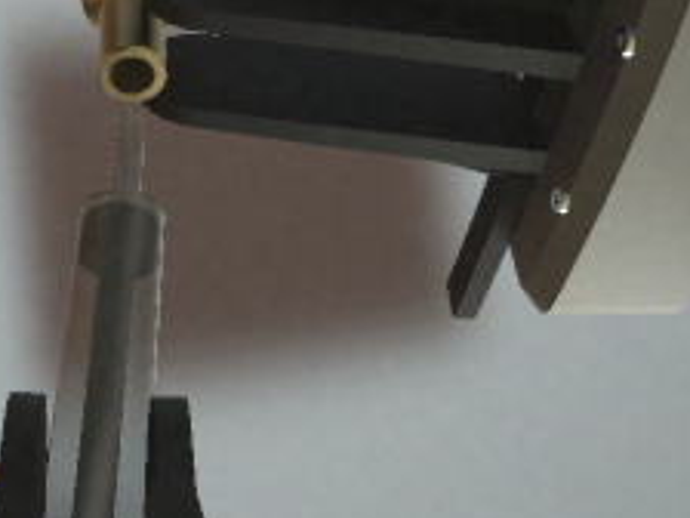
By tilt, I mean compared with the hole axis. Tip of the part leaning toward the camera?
Yes

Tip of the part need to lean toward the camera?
No

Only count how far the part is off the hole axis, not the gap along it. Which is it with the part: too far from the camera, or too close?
Too far from the camera, 6.2 mm.

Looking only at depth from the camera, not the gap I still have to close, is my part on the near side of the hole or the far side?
It's on the far side.

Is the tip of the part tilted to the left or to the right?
The tip is tilted to the right.
